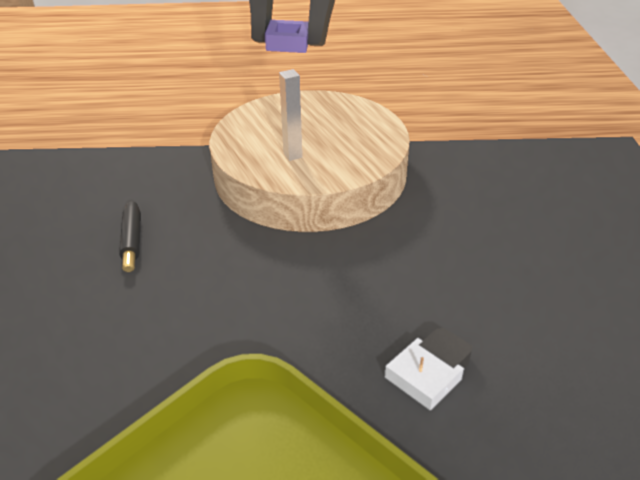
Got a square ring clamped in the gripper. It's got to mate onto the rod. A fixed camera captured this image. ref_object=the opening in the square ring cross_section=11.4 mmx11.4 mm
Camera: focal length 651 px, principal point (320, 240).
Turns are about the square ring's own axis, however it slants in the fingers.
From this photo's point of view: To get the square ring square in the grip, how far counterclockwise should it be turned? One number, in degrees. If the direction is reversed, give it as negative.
-13

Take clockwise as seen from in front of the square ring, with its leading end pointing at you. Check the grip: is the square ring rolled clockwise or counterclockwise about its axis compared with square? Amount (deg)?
Clockwise, 13°

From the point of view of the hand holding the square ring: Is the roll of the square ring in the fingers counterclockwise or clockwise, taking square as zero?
Counterclockwise

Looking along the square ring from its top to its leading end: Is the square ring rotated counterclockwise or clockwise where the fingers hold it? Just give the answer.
Counterclockwise
